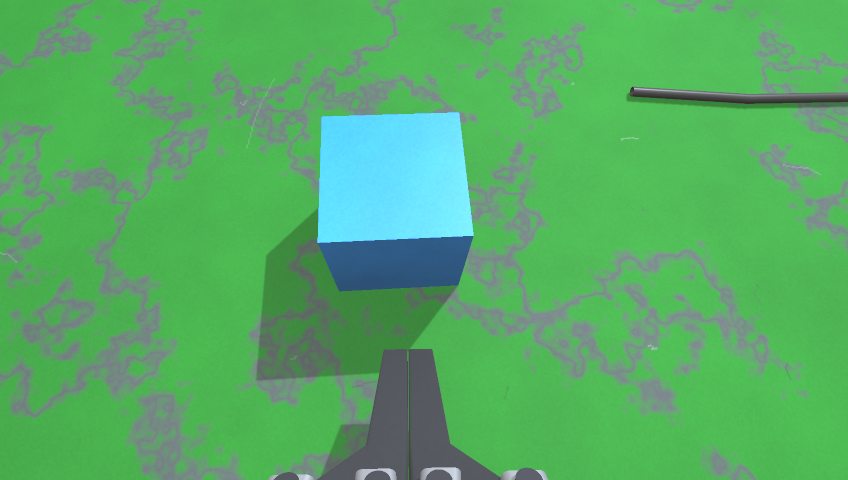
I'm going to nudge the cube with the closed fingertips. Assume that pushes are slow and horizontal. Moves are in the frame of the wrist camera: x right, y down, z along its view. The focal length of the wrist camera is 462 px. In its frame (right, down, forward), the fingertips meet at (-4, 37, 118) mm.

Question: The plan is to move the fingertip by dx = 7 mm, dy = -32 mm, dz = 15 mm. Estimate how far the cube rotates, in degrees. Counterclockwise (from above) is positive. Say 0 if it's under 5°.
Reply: 12

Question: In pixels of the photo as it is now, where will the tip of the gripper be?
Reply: (432, 258)
